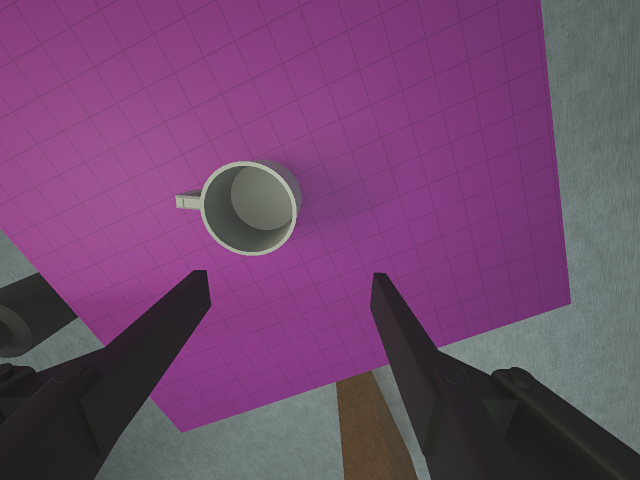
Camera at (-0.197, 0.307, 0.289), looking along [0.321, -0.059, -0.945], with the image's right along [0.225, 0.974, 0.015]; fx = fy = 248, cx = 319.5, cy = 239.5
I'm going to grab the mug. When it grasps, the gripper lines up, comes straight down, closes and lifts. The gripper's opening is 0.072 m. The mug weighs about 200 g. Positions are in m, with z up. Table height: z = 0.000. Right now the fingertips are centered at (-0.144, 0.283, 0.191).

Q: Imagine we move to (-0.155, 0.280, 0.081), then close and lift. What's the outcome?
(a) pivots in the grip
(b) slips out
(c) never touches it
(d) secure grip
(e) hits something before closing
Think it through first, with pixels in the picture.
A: Open fingertips: (253, 212) and (338, 213)
Their height above the table: 0.081 m
Way in: clear.
Between the pads: nothing. They close 0.006 m short of it.
Answer: c
